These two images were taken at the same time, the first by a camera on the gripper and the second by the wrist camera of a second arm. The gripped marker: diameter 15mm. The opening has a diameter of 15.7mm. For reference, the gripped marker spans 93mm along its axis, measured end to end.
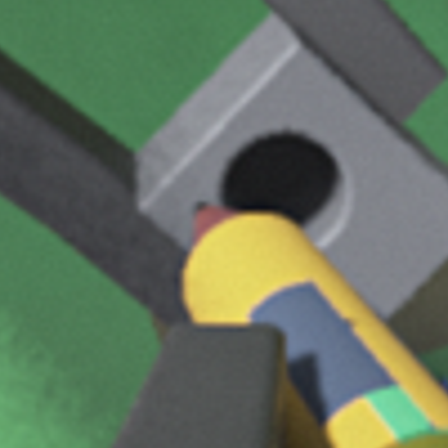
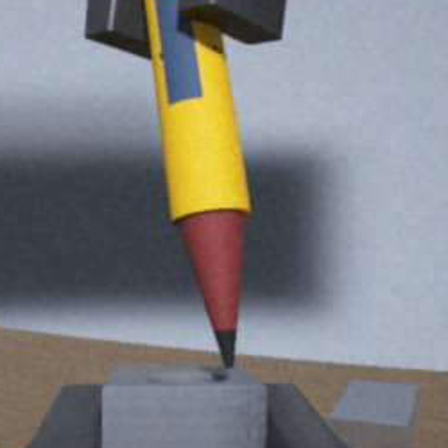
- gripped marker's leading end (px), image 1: (200, 207)
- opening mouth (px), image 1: (284, 195)
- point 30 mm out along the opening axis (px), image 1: (313, 275)
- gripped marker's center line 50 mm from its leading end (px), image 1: (308, 357)
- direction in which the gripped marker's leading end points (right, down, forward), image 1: [-0.28, -0.19, 0.94]
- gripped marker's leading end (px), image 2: (229, 368)
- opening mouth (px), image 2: (185, 377)
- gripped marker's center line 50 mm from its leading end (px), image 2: (196, 111)
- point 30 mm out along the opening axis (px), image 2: (185, 223)
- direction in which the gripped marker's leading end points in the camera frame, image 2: [0.11, 0.98, -0.15]
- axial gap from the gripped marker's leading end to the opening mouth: 0.26 cm
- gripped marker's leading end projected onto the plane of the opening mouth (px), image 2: (229, 382)
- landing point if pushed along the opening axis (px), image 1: (199, 201)
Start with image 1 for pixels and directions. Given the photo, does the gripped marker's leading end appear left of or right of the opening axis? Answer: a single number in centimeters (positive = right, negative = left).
-1.05
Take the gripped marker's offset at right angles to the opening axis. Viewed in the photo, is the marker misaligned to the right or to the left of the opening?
Left
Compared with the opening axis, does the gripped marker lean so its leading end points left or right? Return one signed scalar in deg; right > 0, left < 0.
-8
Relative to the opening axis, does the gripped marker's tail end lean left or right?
right
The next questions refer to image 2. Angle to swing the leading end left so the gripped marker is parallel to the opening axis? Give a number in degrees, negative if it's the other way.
+7
